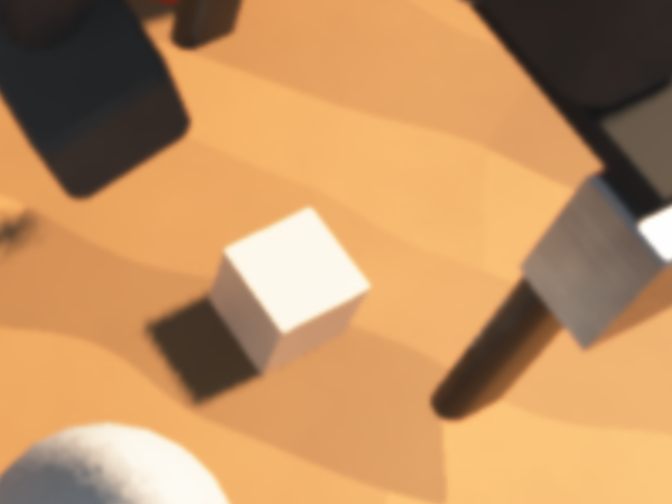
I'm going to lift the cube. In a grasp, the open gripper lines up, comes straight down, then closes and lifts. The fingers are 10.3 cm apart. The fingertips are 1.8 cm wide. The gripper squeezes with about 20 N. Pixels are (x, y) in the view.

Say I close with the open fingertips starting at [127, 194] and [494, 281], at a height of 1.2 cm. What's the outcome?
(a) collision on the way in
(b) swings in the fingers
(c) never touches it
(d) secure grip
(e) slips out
e
